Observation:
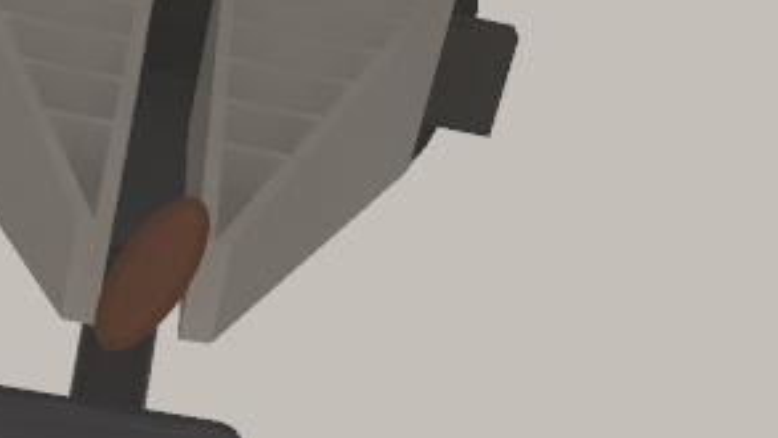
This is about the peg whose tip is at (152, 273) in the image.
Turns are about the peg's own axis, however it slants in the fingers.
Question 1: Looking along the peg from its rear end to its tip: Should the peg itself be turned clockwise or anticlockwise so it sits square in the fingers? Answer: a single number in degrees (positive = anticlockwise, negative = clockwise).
-23
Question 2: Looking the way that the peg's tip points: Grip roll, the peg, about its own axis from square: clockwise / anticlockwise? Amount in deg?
anticlockwise, 23 degrees
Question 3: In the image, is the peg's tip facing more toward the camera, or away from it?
toward
